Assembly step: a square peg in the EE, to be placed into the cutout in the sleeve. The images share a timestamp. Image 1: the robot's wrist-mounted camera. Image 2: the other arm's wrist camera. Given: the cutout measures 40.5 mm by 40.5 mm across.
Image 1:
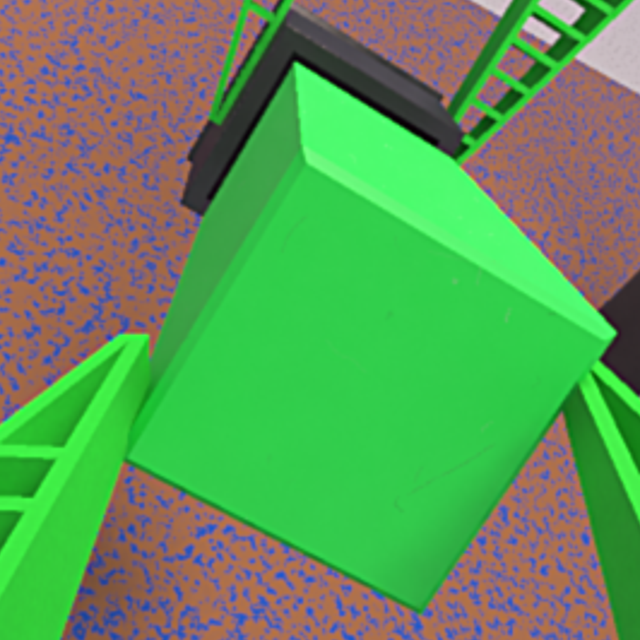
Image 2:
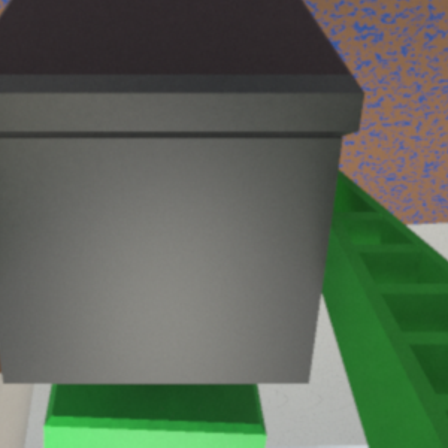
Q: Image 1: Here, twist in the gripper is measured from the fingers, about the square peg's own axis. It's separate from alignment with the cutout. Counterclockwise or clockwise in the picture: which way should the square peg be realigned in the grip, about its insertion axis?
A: counterclockwise

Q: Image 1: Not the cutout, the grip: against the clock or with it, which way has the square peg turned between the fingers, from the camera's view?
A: with

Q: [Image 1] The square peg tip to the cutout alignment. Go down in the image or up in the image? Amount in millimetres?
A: 0.0 mm

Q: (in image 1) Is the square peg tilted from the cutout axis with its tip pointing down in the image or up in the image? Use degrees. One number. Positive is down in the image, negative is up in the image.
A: 4.6

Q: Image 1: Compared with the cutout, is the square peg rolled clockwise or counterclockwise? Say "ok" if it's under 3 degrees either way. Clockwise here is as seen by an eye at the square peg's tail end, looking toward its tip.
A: ok
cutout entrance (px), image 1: (323,169)
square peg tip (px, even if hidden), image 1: (326,188)
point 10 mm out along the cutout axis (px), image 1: (325,180)
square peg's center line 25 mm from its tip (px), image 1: (330,210)
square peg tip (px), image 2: (155,344)
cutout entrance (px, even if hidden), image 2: (156,280)
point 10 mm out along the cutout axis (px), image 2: (156,319)
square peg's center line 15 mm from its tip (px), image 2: (152,399)
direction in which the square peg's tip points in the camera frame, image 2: [0.05, -0.93, -0.37]
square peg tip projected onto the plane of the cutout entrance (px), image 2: (155,280)
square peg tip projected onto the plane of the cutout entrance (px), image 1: (322,169)
